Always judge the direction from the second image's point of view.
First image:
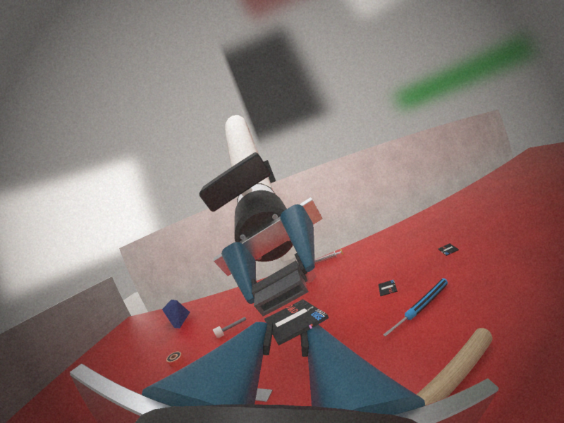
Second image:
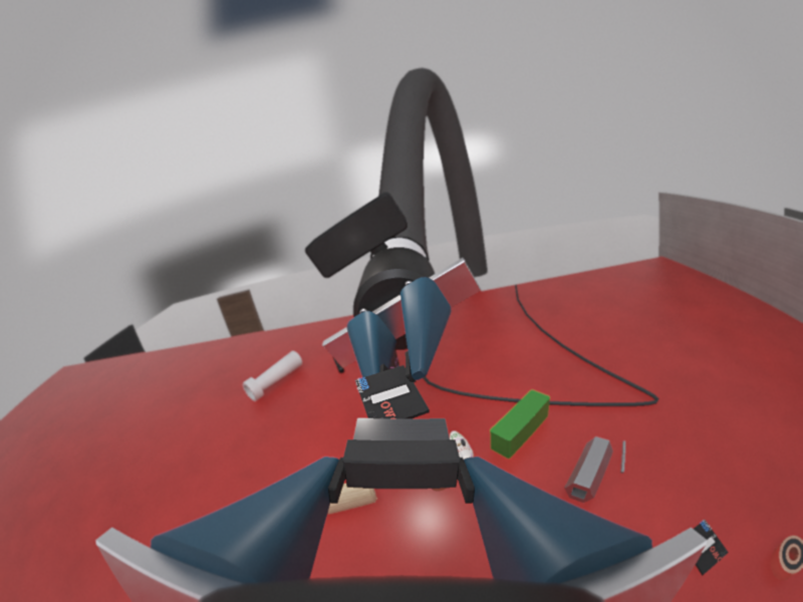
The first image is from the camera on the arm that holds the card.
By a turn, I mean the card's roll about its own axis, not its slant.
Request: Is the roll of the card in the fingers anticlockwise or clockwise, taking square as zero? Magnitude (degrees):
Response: Clockwise, 26.5°
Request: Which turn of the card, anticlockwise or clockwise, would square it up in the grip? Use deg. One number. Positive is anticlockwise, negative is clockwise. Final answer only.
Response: +26.5
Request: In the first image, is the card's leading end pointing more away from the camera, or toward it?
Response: Away
